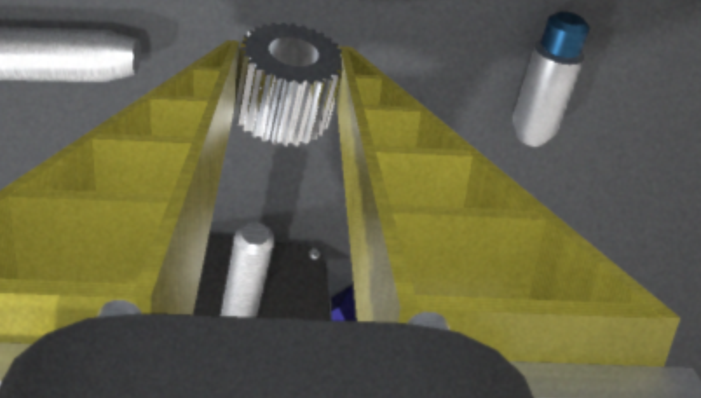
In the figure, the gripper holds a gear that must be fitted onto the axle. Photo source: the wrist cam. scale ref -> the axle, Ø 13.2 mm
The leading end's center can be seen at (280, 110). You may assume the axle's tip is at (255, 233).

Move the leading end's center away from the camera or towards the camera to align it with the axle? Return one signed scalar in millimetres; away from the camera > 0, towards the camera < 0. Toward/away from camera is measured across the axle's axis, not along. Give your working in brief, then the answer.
Leading end at (280, 110), axle at (255, 233)
Gap along the axis ≈ 49.0 mm
Pushed straight on, it lands at (258, 220)
Its miss has a component of 13.7 px away from the camera
Scale that way ≈ 2.41 px/mm
Offset = 13.7 / 2.41 = 5.7 mm
Final answer: -5.7
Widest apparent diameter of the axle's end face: 27 px
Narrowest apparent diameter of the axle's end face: 23 px
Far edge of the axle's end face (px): (257, 223)
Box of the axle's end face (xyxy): [241, 222, 268, 245]
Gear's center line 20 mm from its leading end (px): (292, 56)
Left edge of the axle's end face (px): (241, 231)
